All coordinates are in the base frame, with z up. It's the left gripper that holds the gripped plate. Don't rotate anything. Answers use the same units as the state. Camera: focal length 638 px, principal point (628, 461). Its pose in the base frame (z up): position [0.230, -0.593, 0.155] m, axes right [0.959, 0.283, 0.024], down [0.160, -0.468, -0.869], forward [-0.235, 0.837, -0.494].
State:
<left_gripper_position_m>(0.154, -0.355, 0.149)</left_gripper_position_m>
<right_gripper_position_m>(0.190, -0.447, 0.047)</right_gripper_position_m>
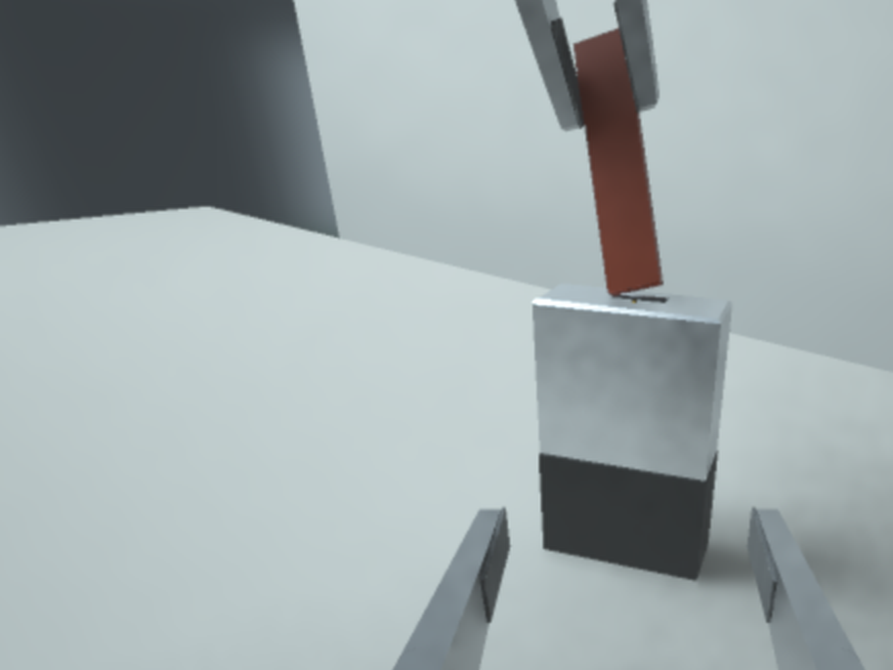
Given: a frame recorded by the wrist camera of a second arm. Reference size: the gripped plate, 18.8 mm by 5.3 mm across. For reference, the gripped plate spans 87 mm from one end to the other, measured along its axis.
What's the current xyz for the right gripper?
(0.190, -0.447, 0.047)
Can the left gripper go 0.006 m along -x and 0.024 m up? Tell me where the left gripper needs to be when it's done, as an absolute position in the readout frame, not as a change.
(0.148, -0.355, 0.173)
